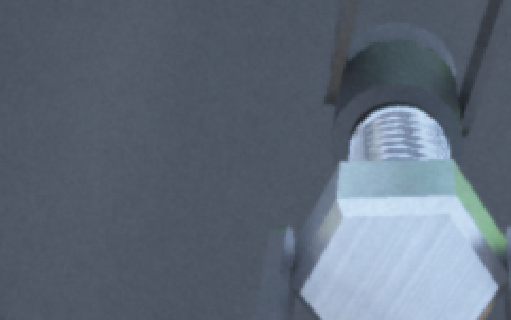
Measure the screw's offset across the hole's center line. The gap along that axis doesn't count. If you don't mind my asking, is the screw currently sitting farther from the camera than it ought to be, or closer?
closer

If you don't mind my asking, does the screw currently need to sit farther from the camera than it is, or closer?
farther

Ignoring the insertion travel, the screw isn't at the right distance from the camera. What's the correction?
Move it farther from the camera.
